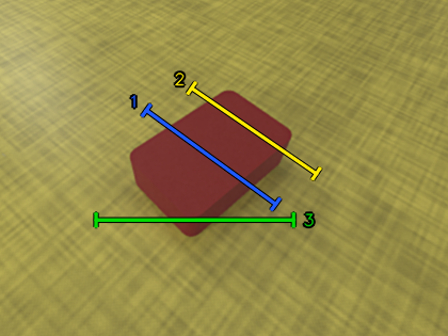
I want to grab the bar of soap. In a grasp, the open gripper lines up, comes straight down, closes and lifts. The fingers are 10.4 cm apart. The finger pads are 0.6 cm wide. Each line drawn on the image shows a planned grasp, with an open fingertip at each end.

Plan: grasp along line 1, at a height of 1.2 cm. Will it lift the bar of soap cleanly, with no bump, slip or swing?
Yes.
